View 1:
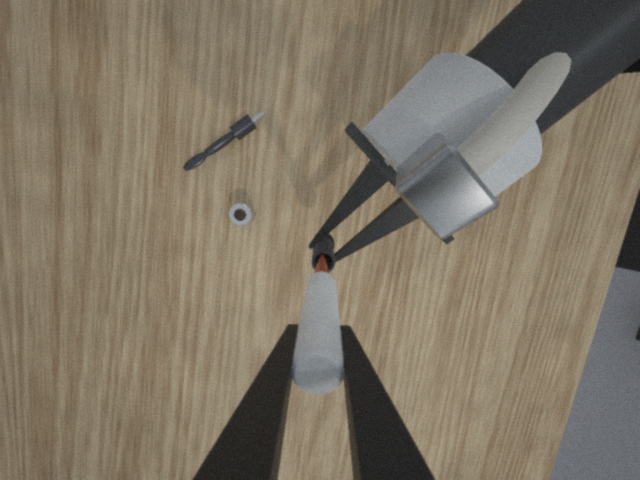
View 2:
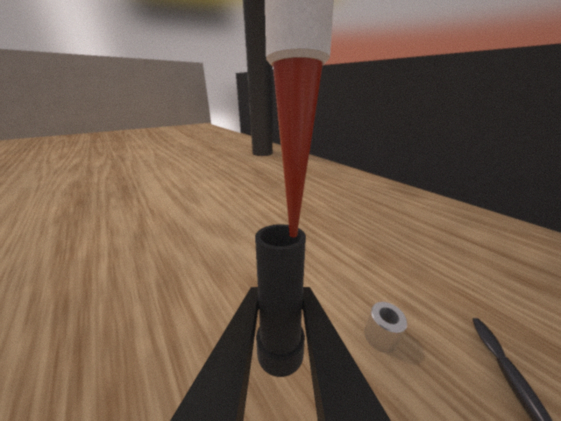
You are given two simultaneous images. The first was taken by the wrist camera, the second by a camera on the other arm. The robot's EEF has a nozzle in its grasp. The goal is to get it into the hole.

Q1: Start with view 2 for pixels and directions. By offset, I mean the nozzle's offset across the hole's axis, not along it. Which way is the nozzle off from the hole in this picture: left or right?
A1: right
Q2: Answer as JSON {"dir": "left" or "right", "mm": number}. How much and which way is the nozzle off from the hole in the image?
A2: {"dir": "right", "mm": 4}
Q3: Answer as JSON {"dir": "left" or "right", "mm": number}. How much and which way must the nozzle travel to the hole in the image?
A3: {"dir": "left", "mm": 4}
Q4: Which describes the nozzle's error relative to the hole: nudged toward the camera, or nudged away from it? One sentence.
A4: It's nudged toward the camera.
